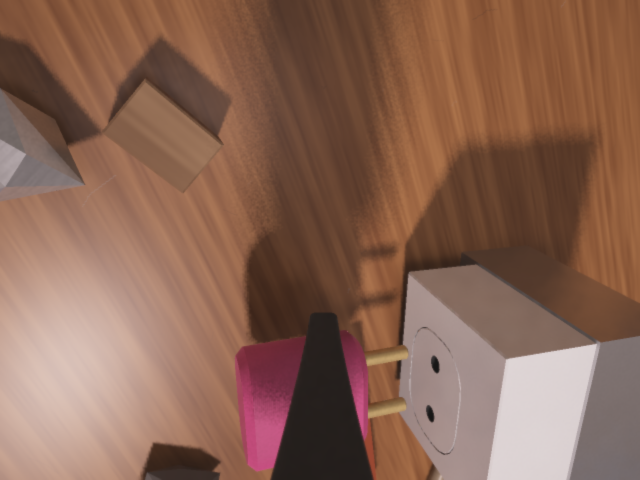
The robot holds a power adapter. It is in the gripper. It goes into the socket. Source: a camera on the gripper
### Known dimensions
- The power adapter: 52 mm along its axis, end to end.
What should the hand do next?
Move the power adapter 5 mm toward the bottom of the picture and 4 mm to the far side. Then slide it straight in.
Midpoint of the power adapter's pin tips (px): (405, 377)
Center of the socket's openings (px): (432, 389)
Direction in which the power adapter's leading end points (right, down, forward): [0.96, -0.11, 0.26]
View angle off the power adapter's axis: 67.9°
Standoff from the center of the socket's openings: 10 mm
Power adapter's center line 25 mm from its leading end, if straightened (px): (330, 390)
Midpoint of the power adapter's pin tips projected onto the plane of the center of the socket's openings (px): (433, 373)
